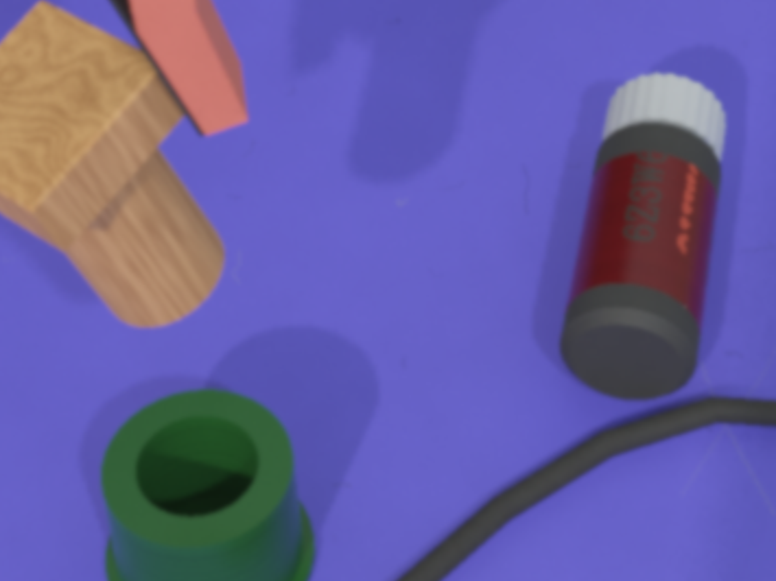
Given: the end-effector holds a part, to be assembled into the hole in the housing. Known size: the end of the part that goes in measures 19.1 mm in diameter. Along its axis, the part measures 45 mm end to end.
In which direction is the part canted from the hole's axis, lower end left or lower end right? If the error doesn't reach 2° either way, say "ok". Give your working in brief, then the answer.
Lower end at (169, 278)
30 mm back along its center line: (82, 161)
If it were straight, that would be at (147, 131)
The difference has a component of 68.6 px left
At about 7.35 px/mm, that's 68.6 / 7.35 = 9.3 mm
Its top leans asin(9.3 / 30) = 18° that way, so its lower end points right
Final answer: Right
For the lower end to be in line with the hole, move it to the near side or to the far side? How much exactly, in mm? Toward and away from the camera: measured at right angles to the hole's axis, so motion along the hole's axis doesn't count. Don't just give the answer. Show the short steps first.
Lower end at (169, 278), hole at (197, 465)
Gap along the axis ≈ 38.8 mm
Pushed straight in, it lands at (194, 443)
Its miss has a component of 22.3 px to the far side
Scale that way ≈ 5.1 px/mm
Offset = 22.3 / 5.1 = 4.4 mm
Final answer: 4.4 mm to the near side
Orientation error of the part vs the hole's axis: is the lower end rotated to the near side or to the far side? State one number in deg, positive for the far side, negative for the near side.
4
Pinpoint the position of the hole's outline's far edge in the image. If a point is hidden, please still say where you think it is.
(189, 417)
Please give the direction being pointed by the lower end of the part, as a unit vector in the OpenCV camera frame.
[0.31, 0.64, 0.70]
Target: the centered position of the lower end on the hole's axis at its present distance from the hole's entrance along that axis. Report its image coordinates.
(172, 300)
